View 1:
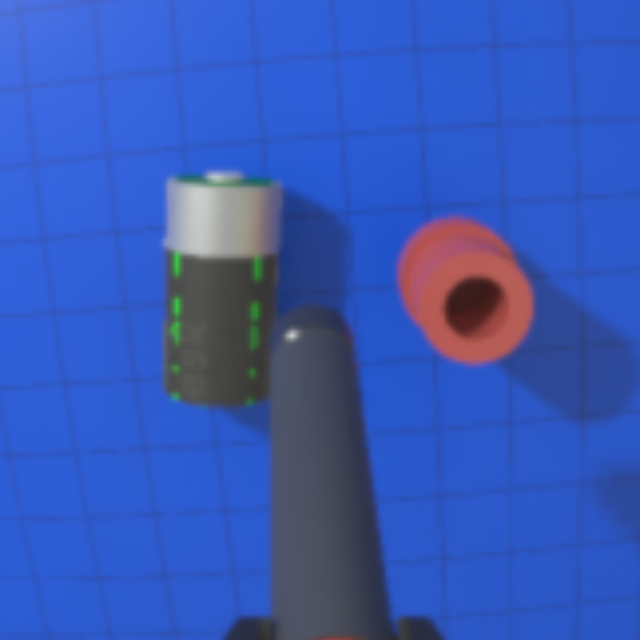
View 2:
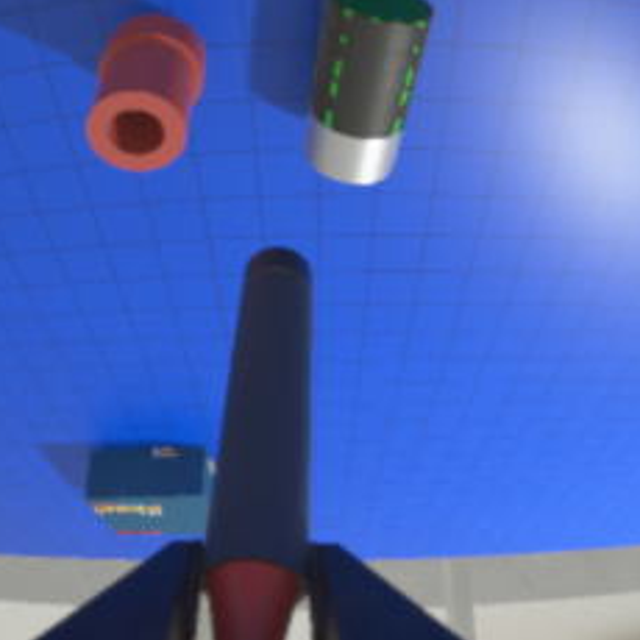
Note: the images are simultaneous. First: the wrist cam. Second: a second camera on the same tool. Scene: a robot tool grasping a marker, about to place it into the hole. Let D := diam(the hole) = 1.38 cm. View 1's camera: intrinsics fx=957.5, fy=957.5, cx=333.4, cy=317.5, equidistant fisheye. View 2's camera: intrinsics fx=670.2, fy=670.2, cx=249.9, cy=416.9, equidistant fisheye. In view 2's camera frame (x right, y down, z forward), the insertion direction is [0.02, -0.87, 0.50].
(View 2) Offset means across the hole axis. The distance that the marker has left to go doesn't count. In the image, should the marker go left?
Yes

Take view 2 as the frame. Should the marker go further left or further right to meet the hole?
left

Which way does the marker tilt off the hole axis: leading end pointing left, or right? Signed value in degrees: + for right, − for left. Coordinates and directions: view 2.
5.0

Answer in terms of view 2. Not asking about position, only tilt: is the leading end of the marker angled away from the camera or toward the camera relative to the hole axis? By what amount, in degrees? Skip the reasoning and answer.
Away, 15.0°

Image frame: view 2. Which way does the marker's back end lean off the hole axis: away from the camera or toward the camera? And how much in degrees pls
Toward, 15.0°

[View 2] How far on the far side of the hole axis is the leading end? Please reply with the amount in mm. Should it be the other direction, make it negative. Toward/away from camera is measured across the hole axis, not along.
0

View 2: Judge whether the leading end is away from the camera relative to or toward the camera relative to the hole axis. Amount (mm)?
0 mm

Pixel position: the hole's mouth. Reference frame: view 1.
x=476, y=308

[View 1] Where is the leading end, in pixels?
x=311, y=337

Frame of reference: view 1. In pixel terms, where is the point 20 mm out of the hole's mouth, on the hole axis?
x=492, y=332

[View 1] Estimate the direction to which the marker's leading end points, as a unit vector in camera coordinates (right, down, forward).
[-0.05, -0.49, 0.87]

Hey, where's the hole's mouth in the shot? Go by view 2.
x=136, y=132

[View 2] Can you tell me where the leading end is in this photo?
x=278, y=273

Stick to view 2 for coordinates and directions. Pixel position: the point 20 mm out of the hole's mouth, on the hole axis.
x=122, y=186

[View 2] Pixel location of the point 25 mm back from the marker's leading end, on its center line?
x=272, y=352

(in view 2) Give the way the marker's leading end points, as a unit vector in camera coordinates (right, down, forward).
[0.07, -0.70, 0.71]

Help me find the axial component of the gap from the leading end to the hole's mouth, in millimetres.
41 mm

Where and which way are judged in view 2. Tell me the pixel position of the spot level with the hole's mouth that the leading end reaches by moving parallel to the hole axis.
x=277, y=148

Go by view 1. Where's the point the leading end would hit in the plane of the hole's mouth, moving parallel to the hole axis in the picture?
x=315, y=285
